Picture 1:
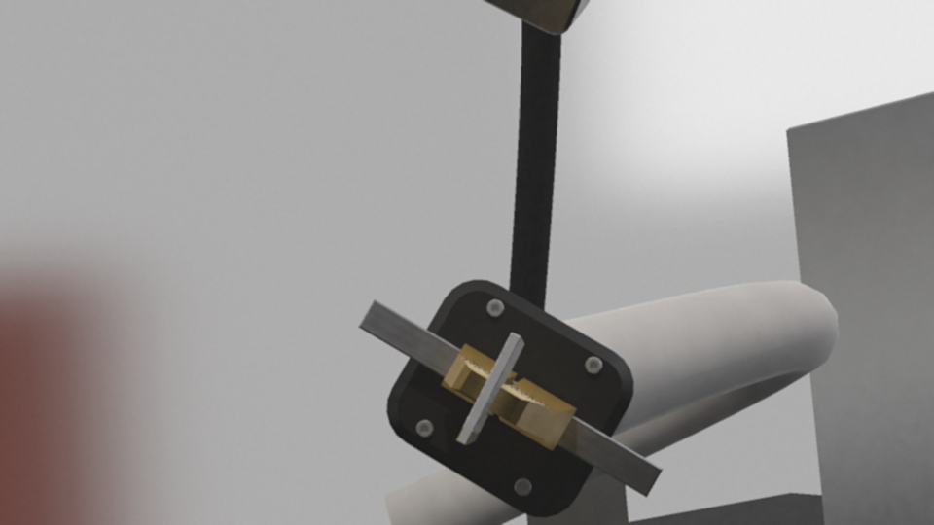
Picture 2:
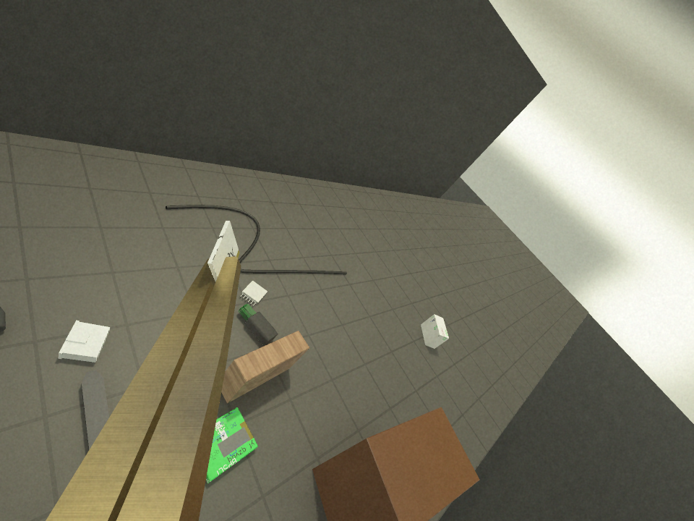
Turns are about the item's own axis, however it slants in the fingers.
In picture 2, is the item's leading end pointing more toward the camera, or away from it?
Away

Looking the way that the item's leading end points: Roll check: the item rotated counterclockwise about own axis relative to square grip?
No

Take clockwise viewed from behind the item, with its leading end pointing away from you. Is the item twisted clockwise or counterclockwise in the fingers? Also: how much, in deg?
3° clockwise
